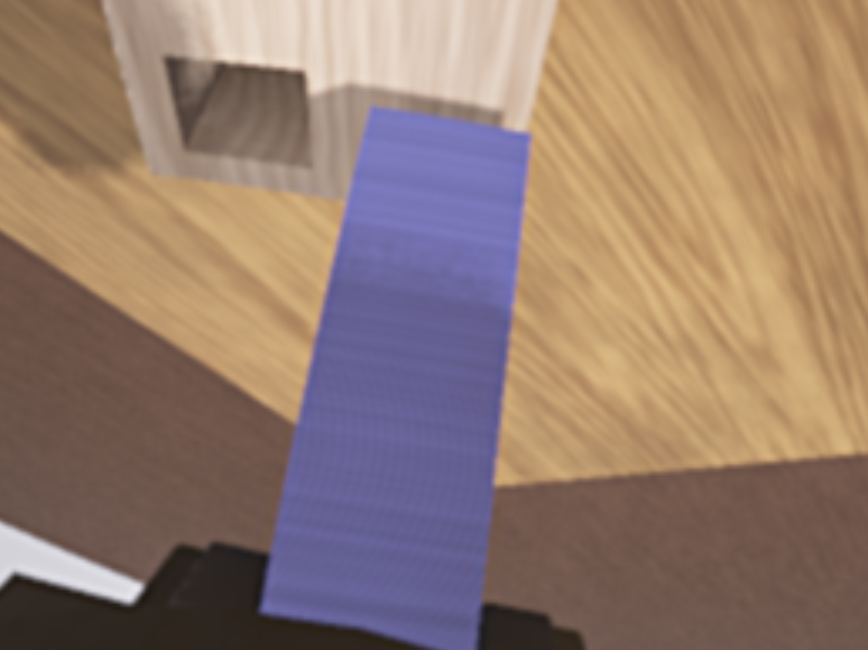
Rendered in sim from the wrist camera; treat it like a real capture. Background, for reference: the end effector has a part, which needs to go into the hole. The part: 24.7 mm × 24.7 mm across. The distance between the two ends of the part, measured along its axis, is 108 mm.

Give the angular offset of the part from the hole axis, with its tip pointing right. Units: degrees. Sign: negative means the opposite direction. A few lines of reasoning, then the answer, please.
Tip at [441, 170]
50 mm back along its center line: [394, 451]
If it were straight, that would be at [377, 448]
The difference has a component of 16.6 px right
At about 7.29 px/mm, that's 16.6 / 7.29 = 2.3 mm
Its back end leans asin(2.3 / 50) = 3° that way, so its tip points left
So: -3

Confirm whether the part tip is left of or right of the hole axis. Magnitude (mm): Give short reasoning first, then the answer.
Tip at [441, 170], hole at [240, 113]
Gap along the axis ≈ 7.4 mm
Pushed straight in, it lands at [449, 137]
Its miss has a component of 206.5 px right
Scale that way ≈ 5.87 px/mm
Offset = 206.5 / 5.87 = 35.2 mm
So: 35.2 mm right
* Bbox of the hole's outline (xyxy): [162, 55, 312, 169]
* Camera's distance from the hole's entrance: 16.0 cm
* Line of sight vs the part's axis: 49°
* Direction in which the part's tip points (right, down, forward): [0.11, -0.92, 0.36]
